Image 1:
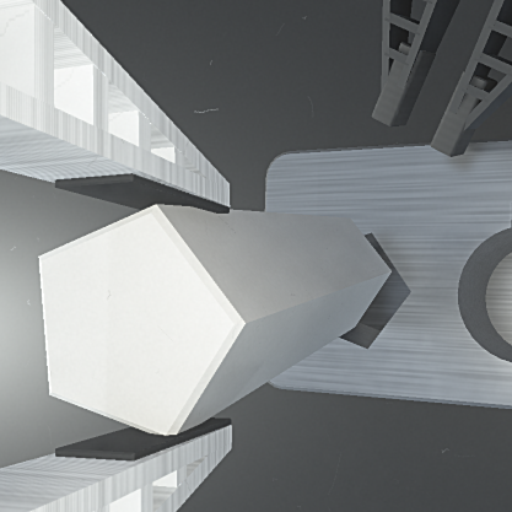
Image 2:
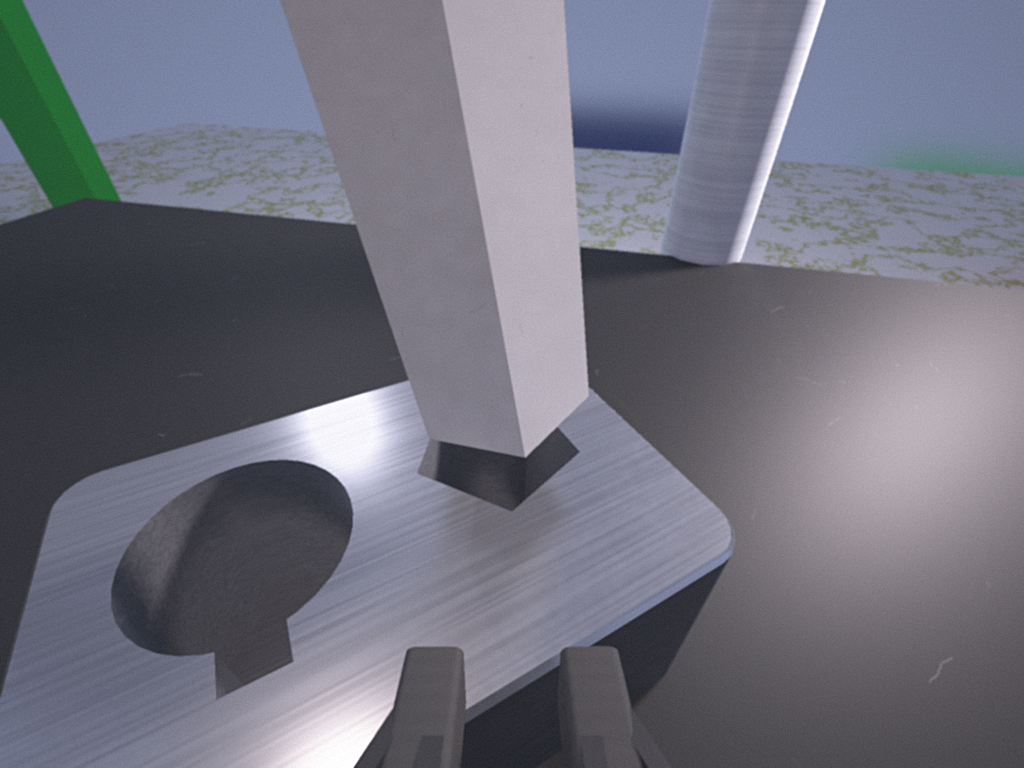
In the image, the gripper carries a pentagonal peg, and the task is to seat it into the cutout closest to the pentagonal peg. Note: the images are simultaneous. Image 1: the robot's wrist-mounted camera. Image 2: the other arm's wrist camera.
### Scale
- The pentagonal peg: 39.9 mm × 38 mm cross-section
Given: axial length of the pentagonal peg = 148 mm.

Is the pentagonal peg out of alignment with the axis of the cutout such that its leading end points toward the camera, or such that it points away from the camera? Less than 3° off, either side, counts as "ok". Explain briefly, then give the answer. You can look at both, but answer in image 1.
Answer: If it were straight, the pentagonal peg would be seen about 21° from end-on
It's seen about 14° from end-on
Its rear end leans 21 - 14 = 7° toward the camera, so its leading end points away from the camera
Answer: Away

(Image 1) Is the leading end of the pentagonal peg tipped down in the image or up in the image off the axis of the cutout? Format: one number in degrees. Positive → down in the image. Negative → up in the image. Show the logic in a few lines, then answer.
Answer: Leading end at (336, 273)
50 mm back along its center line: (296, 283)
If it were straight, that would be at (278, 264)
The difference has a component of 16.4 px down in the image
At about 3.3 px/mm, that's 16.4 / 3.3 = 5.0 mm
Its rear end leans asin(5.0 / 50) = 6° that way, so its leading end points up in the image
Answer: -6

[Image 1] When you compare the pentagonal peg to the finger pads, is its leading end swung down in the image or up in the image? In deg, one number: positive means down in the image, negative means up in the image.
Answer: -6

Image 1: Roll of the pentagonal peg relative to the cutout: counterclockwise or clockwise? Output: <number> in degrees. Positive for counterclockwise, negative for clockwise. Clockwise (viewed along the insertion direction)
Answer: +3
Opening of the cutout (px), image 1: (351, 290)
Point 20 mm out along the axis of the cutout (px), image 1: (333, 288)
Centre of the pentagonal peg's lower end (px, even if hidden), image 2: (505, 405)
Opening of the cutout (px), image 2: (496, 443)
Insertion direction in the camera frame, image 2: [-0.01, 0.79, 0.62]
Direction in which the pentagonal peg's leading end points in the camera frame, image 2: [0.15, 0.80, 0.58]
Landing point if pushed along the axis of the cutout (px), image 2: (504, 456)
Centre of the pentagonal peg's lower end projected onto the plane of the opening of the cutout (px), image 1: (353, 275)

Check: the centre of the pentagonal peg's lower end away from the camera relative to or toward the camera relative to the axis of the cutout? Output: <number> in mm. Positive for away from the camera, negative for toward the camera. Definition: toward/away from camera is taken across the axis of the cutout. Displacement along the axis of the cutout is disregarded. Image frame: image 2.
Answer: -5.3
